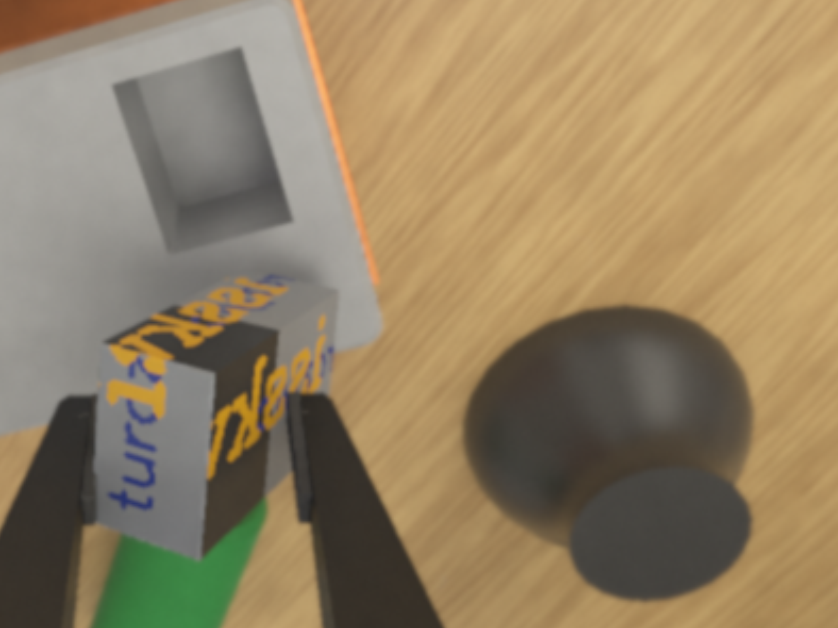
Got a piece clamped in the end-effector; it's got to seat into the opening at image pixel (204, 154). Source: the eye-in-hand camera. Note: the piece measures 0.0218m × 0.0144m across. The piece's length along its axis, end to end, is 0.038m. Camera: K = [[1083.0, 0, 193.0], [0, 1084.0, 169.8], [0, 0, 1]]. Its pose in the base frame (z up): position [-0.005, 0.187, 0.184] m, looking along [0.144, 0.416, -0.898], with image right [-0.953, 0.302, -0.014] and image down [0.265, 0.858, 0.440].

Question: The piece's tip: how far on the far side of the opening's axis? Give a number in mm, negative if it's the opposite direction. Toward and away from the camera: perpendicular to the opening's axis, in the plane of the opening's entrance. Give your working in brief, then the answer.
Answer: Tip at [284, 353], opening at [204, 154]
Gap along the axis ≈ 4.2 mm
Pushed straight in, it lands at [284, 339]
Its miss has a component of 181.4 px farther from the camera
Scale that way ≈ 6.62 px/mm
Offset = 181.4 / 6.62 = 27.4 mm
Answer: +27.4
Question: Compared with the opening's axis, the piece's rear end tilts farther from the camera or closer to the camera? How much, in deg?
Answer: 7° closer
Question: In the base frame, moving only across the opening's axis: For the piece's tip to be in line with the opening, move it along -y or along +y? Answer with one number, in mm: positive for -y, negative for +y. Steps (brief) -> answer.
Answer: Move right ≈ -12.4 mm, along [-0.95, 0.32, 0.05]
Move farther from the camera ≈ -27.4 mm, along [0.32, 0.94, 0.15]
y: -12.4 × 0.32 + -27.4 × 0.94 = -29.7 mm
Answer: +29.7
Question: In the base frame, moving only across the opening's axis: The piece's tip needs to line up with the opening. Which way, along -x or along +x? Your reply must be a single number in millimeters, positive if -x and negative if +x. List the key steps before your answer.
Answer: Move right ≈ -12.4 mm, along [-0.95, 0.32, 0.05]
Move farther from the camera ≈ -27.4 mm, along [0.32, 0.94, 0.15]
x: -12.4 × -0.95 + -27.4 × 0.32 = 3.0 mm
Answer: -3.0
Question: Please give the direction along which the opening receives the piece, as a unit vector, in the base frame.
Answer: [0.00, 0.16, -0.99]
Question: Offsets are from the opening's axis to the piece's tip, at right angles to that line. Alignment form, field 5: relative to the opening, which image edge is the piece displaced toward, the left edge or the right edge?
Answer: Right edge
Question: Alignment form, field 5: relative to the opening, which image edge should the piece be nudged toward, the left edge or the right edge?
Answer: Left edge
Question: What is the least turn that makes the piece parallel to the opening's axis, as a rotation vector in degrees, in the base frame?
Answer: [-15, -21, -3]
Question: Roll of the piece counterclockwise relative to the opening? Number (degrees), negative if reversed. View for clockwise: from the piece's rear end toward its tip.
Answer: -19
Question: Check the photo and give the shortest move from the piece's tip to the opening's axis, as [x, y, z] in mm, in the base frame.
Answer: [3.0, -29.6, -4.7]
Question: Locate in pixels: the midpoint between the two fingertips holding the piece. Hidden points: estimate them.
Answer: [195, 404]
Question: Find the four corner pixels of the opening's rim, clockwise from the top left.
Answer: [111, 84], [241, 46], [294, 222], [168, 255]
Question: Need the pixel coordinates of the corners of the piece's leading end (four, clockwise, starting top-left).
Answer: [245, 268], [340, 289], [325, 438], [233, 412]
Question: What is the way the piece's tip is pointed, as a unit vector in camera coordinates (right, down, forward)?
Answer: [0.47, -0.14, 0.87]
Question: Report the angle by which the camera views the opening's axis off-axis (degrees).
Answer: 17
